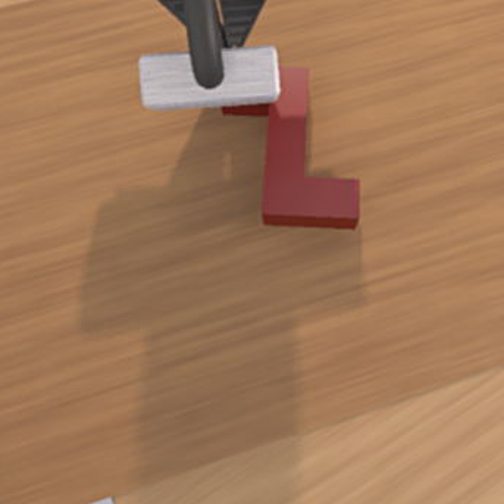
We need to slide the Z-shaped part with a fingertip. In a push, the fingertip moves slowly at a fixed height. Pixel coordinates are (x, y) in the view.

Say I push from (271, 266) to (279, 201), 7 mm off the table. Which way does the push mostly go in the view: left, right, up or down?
up

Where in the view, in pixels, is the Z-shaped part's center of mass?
(286, 145)

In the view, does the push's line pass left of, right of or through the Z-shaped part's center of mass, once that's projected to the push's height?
Through it

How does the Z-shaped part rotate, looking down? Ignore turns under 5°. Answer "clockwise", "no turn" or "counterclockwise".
no turn
